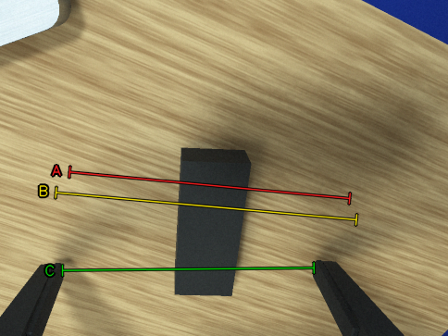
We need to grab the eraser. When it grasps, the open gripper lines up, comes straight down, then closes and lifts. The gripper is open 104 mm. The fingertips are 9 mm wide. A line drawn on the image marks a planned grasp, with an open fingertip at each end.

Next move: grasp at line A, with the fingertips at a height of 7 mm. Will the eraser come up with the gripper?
Yes
